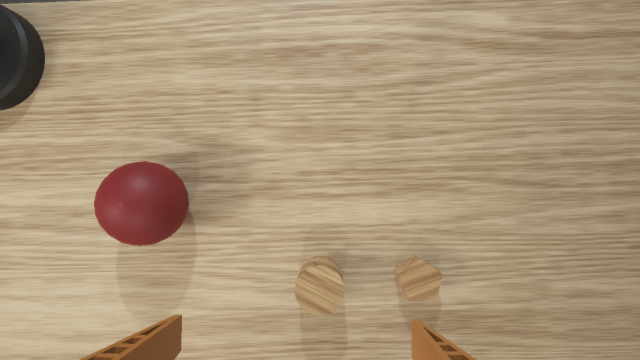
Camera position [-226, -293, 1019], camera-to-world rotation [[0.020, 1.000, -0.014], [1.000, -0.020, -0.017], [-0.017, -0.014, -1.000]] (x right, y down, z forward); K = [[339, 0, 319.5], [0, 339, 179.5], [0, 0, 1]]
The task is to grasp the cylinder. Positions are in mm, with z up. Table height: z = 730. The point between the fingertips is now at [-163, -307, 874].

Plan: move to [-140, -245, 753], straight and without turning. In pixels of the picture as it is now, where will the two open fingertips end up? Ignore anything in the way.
[325, 292] and [451, 295]

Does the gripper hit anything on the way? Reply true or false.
true

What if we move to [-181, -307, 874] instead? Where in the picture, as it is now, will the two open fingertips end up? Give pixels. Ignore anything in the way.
[181, 289] and [410, 294]

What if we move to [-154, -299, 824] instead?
[231, 308] and [402, 312]
